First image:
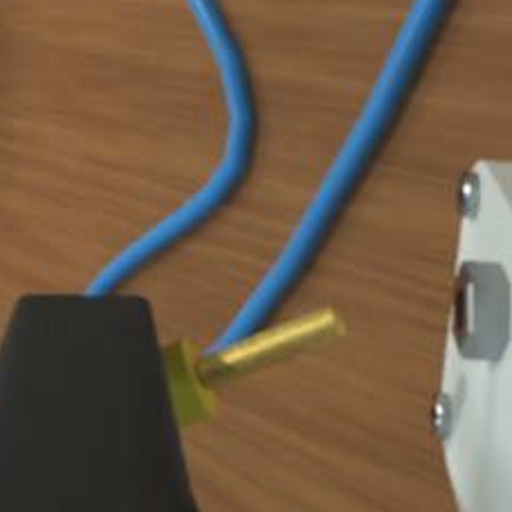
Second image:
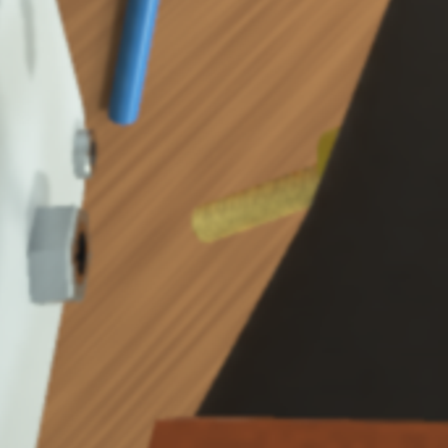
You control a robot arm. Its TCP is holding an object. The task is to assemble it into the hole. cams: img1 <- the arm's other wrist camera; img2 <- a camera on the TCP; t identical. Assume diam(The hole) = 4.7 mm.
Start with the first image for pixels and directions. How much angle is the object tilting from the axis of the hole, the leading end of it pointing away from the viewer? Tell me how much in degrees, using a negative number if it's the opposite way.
-10

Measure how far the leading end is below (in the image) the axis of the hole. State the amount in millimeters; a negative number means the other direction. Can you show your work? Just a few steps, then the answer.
Leading end at [340, 319], hole at [459, 308]
Gap along the axis ≈ 13.0 mm
Pushed straight in, it lands at [456, 327]
Its miss has a component of 19.2 px toward the bottom of the picture
Scale that way ≈ 8.93 px/mm
Offset = 19.2 / 8.93 = 2.2 mm
Final answer: 2.2

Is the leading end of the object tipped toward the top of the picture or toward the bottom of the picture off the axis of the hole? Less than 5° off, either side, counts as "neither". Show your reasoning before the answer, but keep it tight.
Leading end at [340, 319]
20 mm back along its center line: [183, 382]
If it were straight, that would be at [168, 306]
The difference has a component of 75.3 px toward the bottom of the picture
At about 8.64 px/mm, that's 75.3 / 8.64 = 8.7 mm
Its tail end leans asin(8.7 / 20) = 26° that way, so its leading end points toward the top of the picture
Final answer: up
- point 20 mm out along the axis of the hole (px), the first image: [281, 296]
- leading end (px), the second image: [198, 225]
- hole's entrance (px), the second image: [81, 253]
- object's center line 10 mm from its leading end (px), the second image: [276, 198]
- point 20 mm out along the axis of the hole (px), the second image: [265, 239]
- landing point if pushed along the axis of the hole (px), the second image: [77, 234]

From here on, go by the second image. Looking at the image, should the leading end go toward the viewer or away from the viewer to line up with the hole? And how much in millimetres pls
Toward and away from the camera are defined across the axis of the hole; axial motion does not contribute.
away, 1.9 mm

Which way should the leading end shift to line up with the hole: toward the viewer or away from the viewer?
away

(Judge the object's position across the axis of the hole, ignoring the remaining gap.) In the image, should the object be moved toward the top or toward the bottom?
Bottom

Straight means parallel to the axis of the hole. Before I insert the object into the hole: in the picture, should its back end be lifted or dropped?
Dropped
